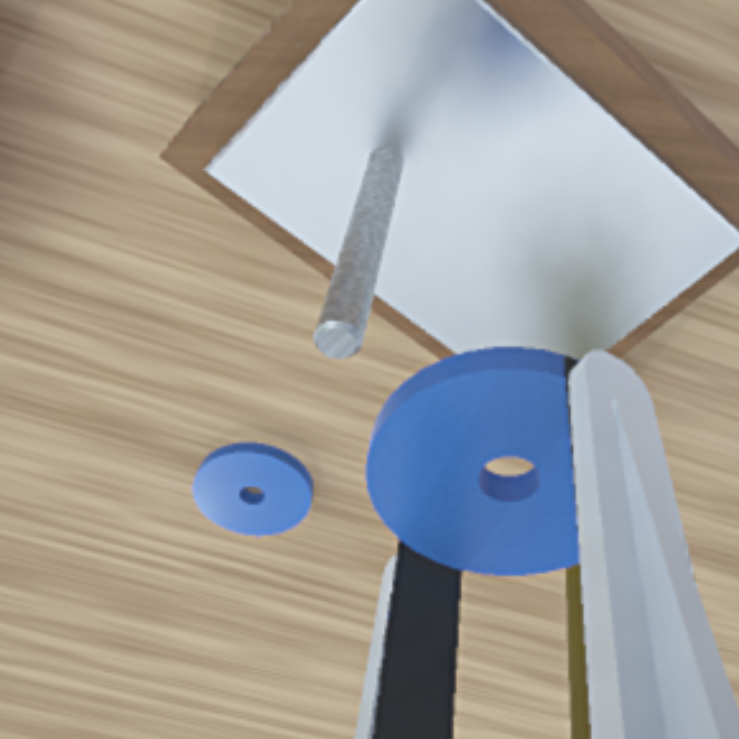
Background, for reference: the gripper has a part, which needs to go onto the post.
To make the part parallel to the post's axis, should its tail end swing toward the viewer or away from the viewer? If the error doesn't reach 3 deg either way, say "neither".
neither
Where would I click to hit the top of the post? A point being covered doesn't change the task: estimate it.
(337, 343)
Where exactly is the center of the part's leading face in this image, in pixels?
(509, 453)
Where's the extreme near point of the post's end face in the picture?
(338, 328)
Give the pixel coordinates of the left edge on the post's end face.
(317, 341)
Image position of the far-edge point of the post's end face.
(335, 358)
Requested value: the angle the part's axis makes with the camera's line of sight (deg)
48 deg
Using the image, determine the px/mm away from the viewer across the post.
5.2
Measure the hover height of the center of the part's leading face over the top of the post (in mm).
20 mm
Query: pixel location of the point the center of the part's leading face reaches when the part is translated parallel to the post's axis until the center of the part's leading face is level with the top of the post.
(509, 348)
